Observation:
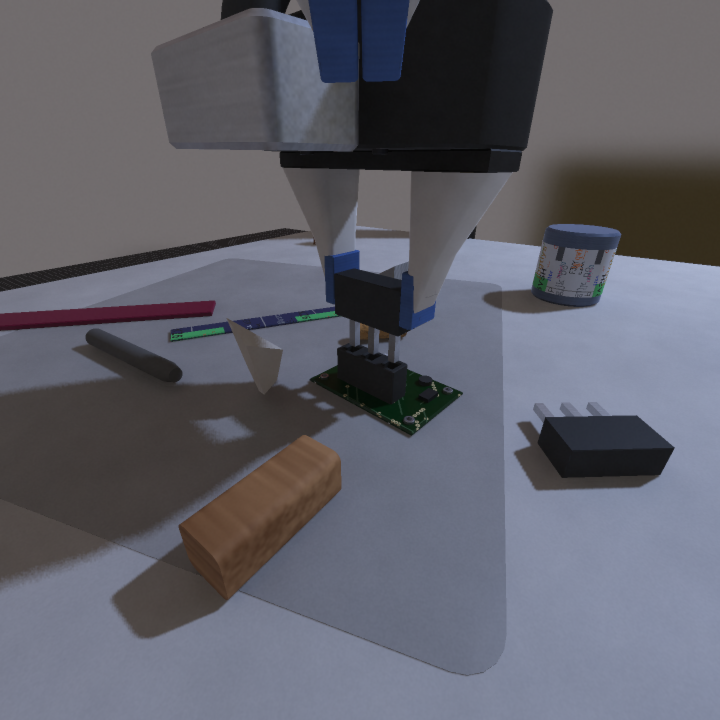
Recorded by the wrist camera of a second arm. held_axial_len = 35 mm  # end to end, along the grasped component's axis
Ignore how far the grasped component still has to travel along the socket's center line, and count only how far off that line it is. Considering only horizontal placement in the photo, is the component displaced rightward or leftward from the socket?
It's displaced rightward.

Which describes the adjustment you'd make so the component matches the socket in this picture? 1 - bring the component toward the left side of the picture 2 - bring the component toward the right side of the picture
1

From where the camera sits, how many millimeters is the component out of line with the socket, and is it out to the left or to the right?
1 mm, to the right
